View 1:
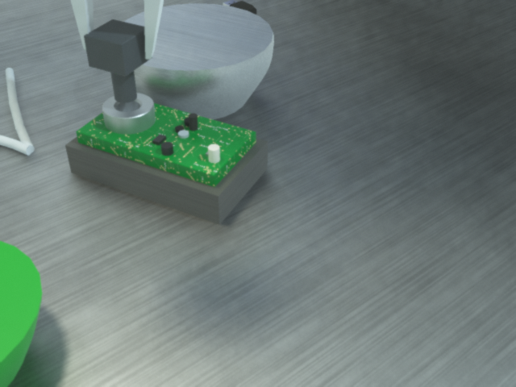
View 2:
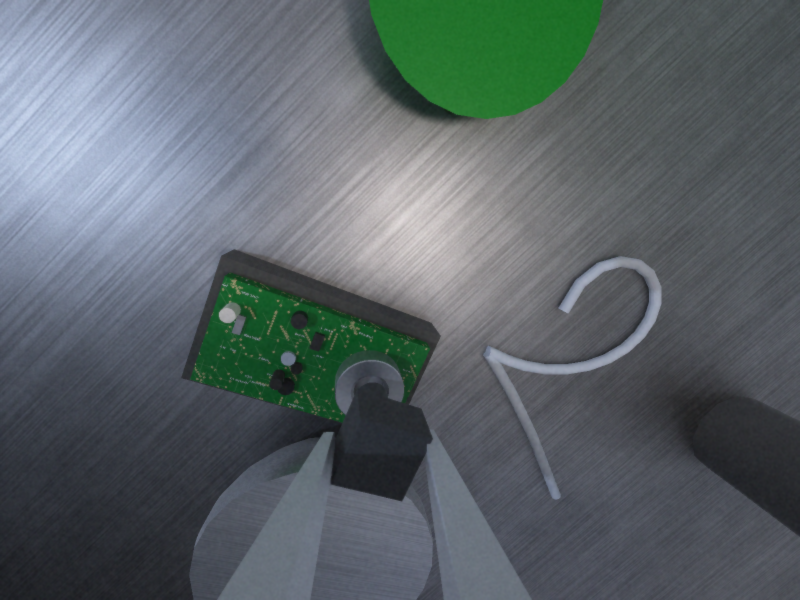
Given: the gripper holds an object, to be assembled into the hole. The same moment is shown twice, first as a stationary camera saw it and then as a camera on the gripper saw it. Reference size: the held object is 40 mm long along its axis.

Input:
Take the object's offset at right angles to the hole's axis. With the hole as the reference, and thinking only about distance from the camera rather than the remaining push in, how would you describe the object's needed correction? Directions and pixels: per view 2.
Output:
Further from the camera
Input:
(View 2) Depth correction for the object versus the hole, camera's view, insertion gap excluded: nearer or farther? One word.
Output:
farther
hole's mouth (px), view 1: [128, 104]
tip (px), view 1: [125, 97]
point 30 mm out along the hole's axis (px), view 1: [121, 56]
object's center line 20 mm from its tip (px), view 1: [121, 65]
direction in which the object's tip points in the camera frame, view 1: [0.00, 0.79, 0.62]
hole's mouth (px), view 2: [370, 392]
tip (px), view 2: [371, 396]
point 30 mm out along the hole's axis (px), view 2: [376, 435]
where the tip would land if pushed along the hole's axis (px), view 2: [370, 389]
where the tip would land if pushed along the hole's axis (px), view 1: [127, 105]
